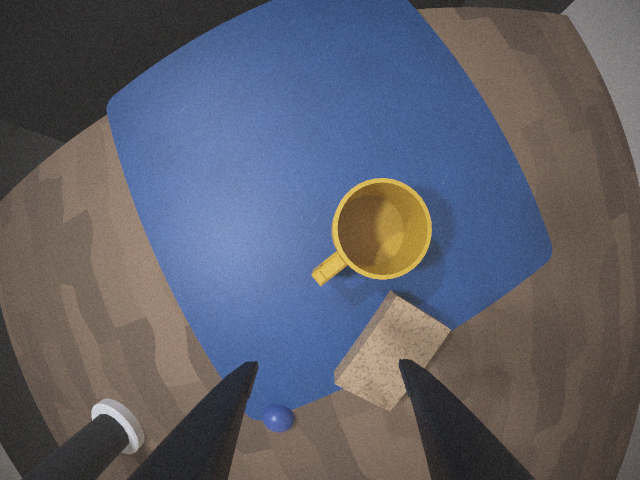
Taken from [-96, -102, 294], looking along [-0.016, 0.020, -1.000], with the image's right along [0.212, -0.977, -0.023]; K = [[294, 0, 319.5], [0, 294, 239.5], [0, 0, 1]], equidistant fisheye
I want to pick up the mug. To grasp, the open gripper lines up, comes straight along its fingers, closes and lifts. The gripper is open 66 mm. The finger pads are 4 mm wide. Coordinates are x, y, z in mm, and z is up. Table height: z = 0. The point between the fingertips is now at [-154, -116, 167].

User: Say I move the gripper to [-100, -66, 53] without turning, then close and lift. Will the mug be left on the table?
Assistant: Yes.
